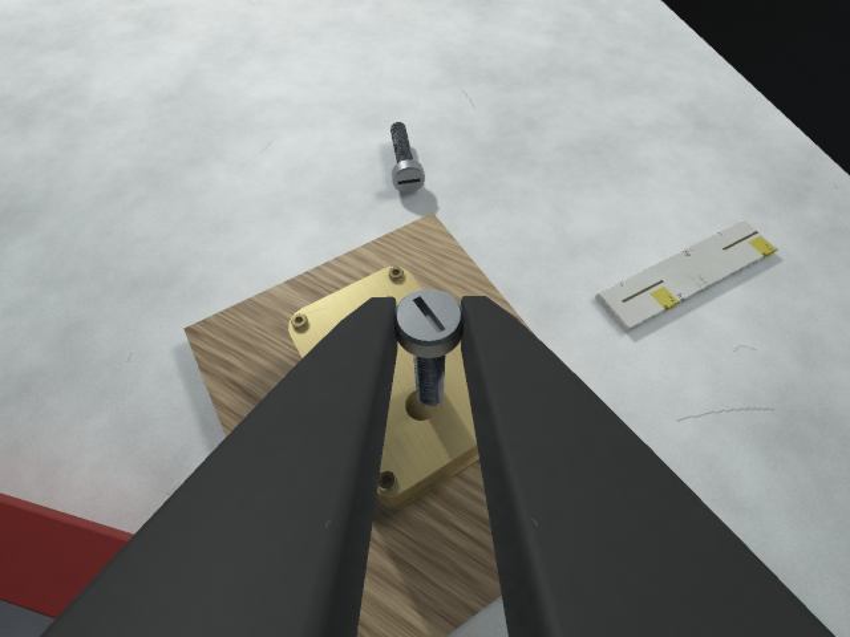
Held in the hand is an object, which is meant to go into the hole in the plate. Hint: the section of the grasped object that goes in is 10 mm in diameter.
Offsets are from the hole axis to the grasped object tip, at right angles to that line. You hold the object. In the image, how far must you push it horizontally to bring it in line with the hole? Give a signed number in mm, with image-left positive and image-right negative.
+3.3 mm

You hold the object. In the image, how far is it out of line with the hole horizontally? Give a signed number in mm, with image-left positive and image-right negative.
-3.3 mm

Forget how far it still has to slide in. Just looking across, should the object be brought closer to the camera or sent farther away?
closer

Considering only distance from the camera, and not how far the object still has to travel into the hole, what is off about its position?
It is too far from the camera

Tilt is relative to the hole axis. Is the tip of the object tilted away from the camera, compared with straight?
No

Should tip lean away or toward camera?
away

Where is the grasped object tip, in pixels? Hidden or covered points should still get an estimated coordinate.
(430, 394)

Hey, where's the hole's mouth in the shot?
(421, 405)

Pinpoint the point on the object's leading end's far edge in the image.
(429, 381)

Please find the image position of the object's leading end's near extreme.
(430, 406)

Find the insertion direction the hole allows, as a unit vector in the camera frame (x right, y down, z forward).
[0.01, 0.50, 0.86]

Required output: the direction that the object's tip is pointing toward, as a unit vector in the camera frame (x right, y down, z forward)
[0.02, 0.58, 0.81]

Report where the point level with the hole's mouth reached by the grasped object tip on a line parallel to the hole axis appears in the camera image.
(430, 394)
